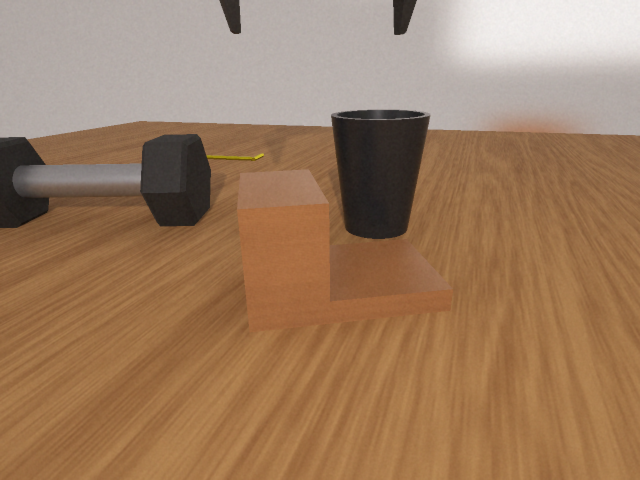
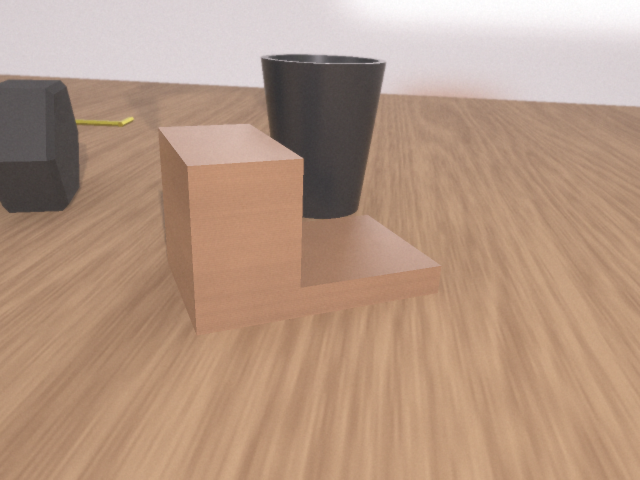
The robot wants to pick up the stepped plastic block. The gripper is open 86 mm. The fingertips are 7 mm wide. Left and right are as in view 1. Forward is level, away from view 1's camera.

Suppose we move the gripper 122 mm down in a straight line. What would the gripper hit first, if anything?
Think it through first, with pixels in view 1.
Path of the gripper's tip: (323, 34) to (326, 250)
Height above the table: 120 mm to -2 mm
After 67 mm, a finger hits the cup at (413, 117).
Answer: The cup
